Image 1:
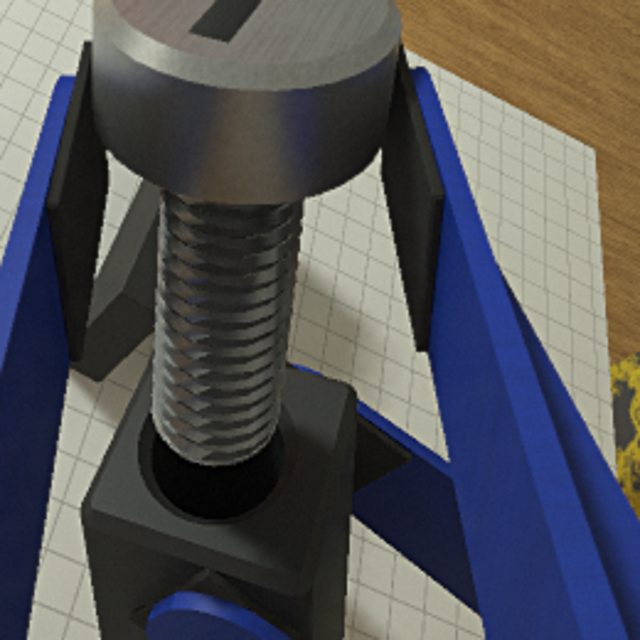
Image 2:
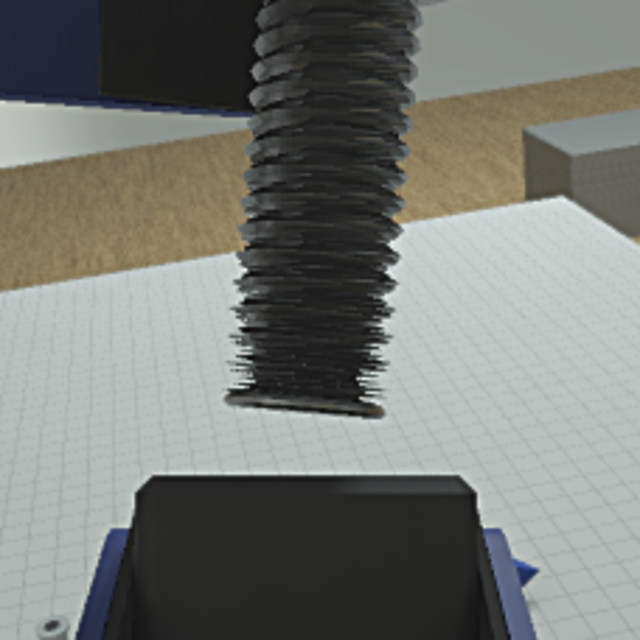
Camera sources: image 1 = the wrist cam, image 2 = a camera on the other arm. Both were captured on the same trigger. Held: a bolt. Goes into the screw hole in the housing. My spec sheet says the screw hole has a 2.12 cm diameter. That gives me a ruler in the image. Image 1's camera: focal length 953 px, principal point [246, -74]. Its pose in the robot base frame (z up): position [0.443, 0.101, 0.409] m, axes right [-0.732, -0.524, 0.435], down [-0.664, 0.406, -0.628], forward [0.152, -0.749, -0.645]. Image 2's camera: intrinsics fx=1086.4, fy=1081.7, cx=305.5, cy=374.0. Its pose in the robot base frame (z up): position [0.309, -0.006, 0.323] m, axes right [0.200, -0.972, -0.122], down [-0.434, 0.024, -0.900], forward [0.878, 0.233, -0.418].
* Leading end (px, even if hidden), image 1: [216, 410]
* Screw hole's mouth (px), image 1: [217, 443]
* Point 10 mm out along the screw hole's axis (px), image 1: [215, 402]
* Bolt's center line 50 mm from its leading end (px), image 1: [236, 145]
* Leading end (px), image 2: [304, 412]
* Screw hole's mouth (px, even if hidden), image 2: [301, 477]
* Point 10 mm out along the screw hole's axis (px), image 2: [301, 392]
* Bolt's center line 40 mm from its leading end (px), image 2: [334, 80]
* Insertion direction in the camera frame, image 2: [0.00, 0.99, -0.11]
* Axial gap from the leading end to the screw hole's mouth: 7.7 mm
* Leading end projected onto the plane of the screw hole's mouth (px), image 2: [304, 477]
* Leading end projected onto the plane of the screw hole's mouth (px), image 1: [217, 441]
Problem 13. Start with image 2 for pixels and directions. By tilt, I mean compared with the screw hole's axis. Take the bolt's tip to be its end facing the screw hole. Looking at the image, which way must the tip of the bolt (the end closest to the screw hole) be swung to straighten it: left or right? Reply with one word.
right
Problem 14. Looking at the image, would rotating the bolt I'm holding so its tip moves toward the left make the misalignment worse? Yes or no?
Yes
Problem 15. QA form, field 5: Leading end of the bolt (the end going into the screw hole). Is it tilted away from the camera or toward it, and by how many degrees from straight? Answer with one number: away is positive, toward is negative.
3°
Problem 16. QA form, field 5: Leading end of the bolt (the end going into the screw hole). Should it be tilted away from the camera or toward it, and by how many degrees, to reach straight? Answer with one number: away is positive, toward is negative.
-3°
